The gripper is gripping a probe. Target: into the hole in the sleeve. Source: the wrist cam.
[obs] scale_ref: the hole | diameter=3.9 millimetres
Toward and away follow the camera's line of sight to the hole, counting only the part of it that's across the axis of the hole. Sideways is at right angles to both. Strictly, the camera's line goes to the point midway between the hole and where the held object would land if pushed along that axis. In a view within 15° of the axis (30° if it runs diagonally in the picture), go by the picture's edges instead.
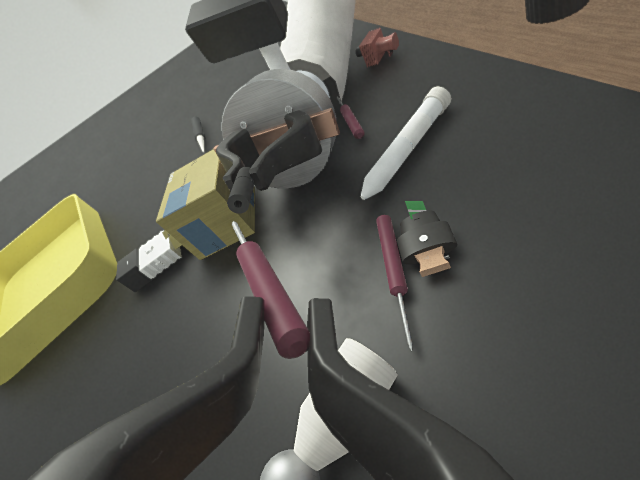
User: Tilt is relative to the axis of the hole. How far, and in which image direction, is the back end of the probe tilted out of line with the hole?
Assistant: 15.0° to the right

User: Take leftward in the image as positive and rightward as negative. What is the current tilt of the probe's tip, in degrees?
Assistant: 15.0°

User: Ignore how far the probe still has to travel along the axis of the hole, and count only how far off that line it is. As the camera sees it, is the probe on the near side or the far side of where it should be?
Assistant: the near side

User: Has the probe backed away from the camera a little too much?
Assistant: No

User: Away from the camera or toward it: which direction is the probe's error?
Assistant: Toward the camera.

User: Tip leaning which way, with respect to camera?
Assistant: Away from the camera.

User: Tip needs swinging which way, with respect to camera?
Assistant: Toward the camera.

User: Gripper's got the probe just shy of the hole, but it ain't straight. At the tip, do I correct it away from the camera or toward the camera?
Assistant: Toward
